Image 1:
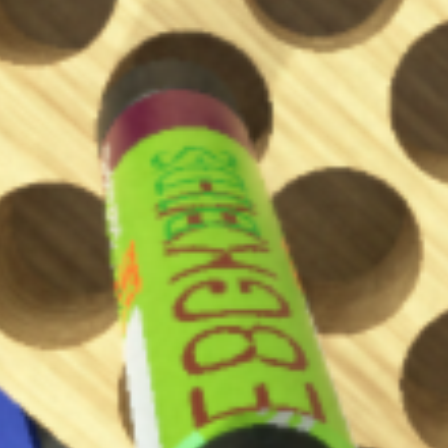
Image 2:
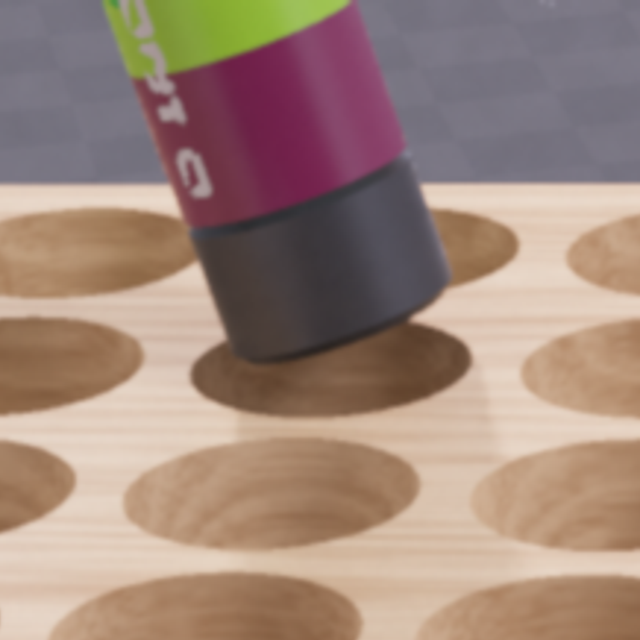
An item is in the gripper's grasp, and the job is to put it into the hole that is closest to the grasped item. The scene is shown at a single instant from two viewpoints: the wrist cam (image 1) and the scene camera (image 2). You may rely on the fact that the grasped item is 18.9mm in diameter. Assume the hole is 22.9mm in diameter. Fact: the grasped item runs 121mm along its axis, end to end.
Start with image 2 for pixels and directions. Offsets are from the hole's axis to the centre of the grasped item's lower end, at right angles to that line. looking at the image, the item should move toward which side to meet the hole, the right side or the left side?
the left side

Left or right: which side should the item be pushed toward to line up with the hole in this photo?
left

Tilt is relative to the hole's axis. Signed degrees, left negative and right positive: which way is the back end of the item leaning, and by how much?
-15°

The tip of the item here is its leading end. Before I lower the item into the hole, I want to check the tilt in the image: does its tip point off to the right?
Yes

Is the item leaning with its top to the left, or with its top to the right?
Top to the left

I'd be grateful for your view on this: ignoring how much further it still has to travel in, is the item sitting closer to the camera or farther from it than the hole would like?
farther

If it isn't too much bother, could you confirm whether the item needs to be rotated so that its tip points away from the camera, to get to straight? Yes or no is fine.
Yes

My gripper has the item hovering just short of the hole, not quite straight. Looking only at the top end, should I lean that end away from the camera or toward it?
Toward the camera.
